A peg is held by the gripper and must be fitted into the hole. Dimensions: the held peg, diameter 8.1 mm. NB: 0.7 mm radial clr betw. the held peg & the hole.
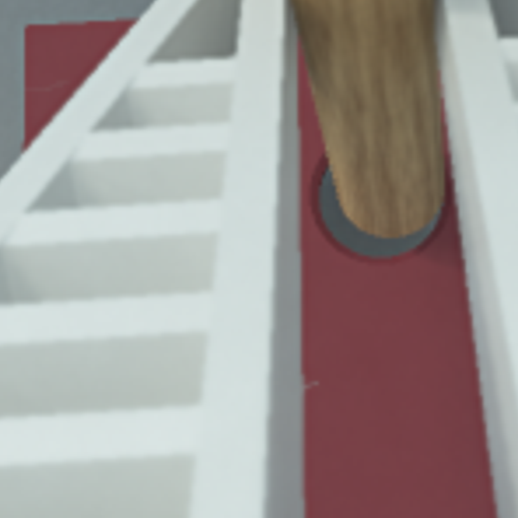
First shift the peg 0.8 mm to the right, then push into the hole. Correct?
No. That move goes the wrong way. Swing the peg's tail end 2 deg to the right and 6 deg toward the bottom of the picture, pivoting on its tip. Move the peg 0.8 mm to the left. Then slide it straight in.
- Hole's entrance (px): [380, 193]
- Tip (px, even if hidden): [391, 188]
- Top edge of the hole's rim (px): [379, 133]
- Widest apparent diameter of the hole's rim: 124 px
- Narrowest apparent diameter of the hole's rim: 121 px
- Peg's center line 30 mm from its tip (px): [368, 36]
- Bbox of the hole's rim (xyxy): [318, 133, 442, 255]
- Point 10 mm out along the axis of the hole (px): [378, 165]
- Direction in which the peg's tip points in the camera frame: [0.08, 0.40, 0.91]
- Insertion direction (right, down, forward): [0.05, 0.31, 0.95]
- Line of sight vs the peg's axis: 18 deg

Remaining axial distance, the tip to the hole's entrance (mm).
Can't tell exactly when looking along the axis: roughly 0 to 7 mm. A side view would settle it.
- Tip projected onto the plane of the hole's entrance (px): [391, 193]
